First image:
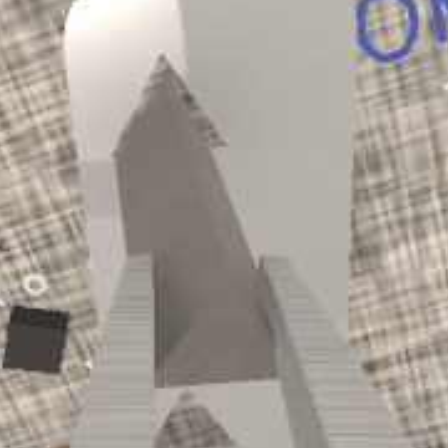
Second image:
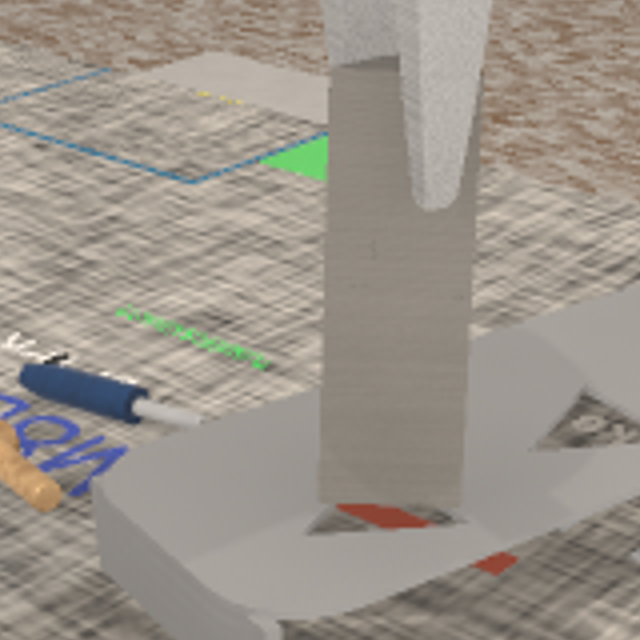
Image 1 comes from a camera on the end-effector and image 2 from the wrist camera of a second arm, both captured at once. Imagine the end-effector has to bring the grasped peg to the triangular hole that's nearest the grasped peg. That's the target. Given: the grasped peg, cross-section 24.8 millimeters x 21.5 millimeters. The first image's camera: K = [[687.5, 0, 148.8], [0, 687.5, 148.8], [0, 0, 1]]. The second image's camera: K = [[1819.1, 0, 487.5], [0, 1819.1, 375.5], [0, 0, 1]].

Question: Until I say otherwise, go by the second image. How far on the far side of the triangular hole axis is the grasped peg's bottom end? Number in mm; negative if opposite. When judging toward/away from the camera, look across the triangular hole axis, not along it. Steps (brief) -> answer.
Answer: The second image: tip at (389, 489), triangular hole at (382, 504)
The first image: tip at (164, 128), triangular hole at (166, 119)
Let g be the gap along the axis, d the offset away from the second image's camera, and s the offset to the right in the second image
s ≈ 1.5 mm
In the second image it looks 2.7 mm out along the axis: 0.87 g + 0.5 d = 2.7
In the first image it looks -1.1 mm across the axis (right is positive): 0.79 d - 0.62 s = -1.1
Solving: g = 3.2 mm, d = -0.2 mm
Answer: -0.2

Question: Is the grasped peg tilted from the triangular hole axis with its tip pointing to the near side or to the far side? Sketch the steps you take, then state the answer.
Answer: Tip at (389, 489)
50 mm back along its center line: (401, 215)
If it were straight, that would be at (379, 225)
The difference has a component of 12.9 px to the far side
At about 2.16 px/mm, that's 12.9 / 2.16 = 6.0 mm
Its rear end leans asin(6.0 / 50) = 7° that way, so its tip points to the near side
Answer: Near side

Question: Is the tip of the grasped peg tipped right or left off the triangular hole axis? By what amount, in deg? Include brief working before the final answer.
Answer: Tip at (389, 489)
50 mm back along its center line: (401, 215)
If it were straight, that would be at (379, 225)
The difference has a component of 22.0 px right
At about 6.0 px/mm, that's 22.0 / 6.0 = 3.7 mm
Its rear end leans asin(3.7 / 50) = 4° that way, so its tip points left
Answer: Left, 4°

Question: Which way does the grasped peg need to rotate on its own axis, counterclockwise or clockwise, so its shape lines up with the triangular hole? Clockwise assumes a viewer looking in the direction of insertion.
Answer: Counterclockwise
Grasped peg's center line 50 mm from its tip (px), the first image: (197, 249)
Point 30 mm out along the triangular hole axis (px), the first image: (174, 165)
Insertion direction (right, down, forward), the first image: [-0.03, -0.36, 0.93]
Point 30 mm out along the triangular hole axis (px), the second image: (375, 352)
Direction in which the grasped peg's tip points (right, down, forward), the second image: [-0.05, 0.94, 0.32]
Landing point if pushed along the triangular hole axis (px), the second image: (390, 505)
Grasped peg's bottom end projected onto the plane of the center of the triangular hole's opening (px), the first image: (163, 124)
